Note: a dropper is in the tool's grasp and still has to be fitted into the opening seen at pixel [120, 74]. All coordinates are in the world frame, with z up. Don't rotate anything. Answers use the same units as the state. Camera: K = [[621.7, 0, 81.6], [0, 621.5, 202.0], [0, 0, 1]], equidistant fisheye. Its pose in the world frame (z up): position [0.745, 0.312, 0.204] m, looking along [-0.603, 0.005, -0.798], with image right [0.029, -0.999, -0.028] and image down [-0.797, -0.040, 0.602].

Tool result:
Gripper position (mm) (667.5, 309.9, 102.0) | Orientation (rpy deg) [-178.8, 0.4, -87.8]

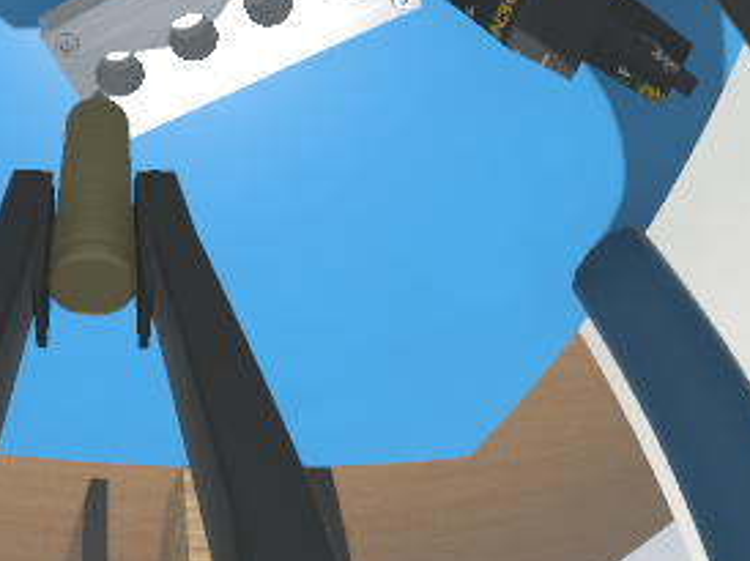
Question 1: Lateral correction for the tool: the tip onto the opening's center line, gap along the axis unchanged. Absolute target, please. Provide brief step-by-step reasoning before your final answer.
Now at (667.5, 309.9, 102.0)
Move by (6.2, -5.8, 0.0)
x: 667.5 + 6.2 = 673.7
y: 309.9 - 5.8 = 304.1
z: 102.0 + 0.0 = 102.0
Final answer: (673.7, 304.1, 102.0)
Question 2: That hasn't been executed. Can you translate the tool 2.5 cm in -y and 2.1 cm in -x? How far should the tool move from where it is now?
(-21.0, -25.0, 0.0)
